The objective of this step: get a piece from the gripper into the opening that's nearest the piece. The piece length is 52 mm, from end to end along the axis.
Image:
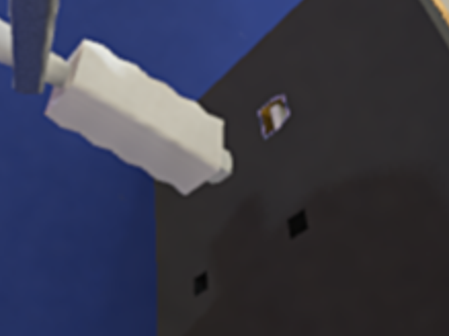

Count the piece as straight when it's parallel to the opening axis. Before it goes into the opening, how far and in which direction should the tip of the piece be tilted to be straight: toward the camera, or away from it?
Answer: 5° away from the camera

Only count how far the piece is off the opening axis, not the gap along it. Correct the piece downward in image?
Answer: Yes

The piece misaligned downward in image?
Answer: No

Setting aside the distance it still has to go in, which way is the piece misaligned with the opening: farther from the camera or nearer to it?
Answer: Nearer

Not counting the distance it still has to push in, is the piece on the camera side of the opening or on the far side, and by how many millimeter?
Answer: On the camera side, 1.4 mm.

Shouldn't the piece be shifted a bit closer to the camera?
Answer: No

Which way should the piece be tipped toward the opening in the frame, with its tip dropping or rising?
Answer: rising

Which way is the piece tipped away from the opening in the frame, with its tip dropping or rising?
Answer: dropping
